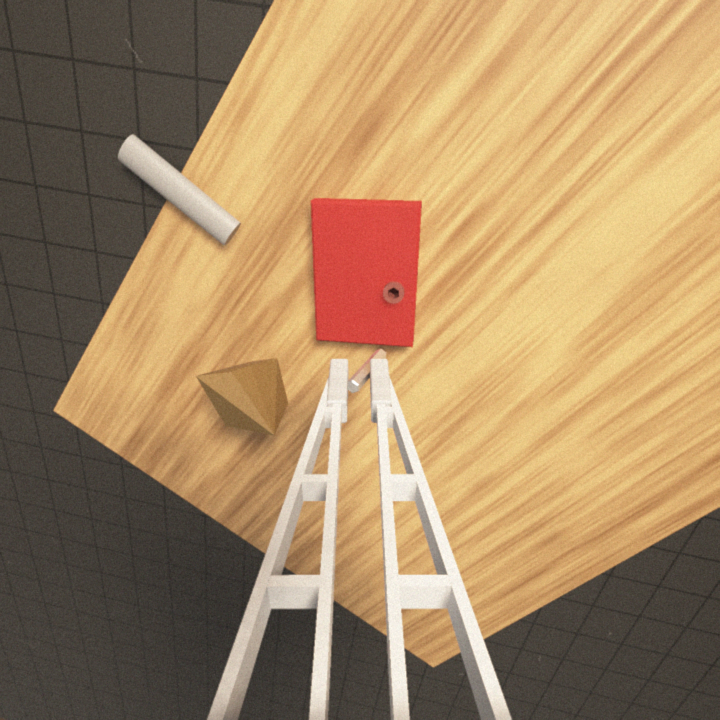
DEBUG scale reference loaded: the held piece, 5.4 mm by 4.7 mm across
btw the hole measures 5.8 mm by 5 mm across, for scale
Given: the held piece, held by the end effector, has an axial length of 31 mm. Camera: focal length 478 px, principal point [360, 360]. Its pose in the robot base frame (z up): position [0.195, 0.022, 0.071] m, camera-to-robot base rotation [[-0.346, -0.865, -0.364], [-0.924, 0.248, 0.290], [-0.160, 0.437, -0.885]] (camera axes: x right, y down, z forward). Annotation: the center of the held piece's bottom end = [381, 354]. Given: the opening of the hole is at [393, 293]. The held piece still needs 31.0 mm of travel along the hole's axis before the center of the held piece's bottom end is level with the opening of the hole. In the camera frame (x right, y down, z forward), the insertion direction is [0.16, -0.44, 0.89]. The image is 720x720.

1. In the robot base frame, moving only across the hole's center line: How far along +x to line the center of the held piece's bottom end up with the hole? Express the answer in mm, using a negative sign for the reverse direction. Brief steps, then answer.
Move right ≈ -2.4 mm, along [-0.57, -0.82, 0.00]
Move to the far side ≈ -16.2 mm, along [-0.82, 0.57, 0.00]
x: -2.4 × -0.57 + -16.2 × -0.82 = 14.7 mm
=> 14.7
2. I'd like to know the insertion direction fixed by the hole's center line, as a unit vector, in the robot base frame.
[0.00, 0.00, -1.00]
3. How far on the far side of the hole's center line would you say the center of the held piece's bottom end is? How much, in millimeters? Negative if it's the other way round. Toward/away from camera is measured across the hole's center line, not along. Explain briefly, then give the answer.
Tip at [381, 354], hole at [393, 293]
Gap along the axis ≈ 31.0 mm
Pushed straight in, it lands at [389, 326]
Its miss has a component of 32.7 px to the far side
Scale that way ≈ 2.02 px/mm
Offset = 32.7 / 2.02 = 16.2 mm
=> 16.2
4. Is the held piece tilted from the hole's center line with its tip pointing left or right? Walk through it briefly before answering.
Tip at [381, 354]
30 mm back along its center line: [352, 386]
If it were straight, that would be at [371, 389]
The difference has a component of 18.5 px left
At about 2.77 px/mm, that's 18.5 / 2.77 = 6.7 mm
Its rear end leans asin(6.7 / 30) = 13° that way, so its tip points right
=> Right
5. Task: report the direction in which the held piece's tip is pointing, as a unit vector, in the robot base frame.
[-0.09, -0.21, -0.97]
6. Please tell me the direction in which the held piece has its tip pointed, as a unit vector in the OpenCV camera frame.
[0.38, -0.40, 0.83]
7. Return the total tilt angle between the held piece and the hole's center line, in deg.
13
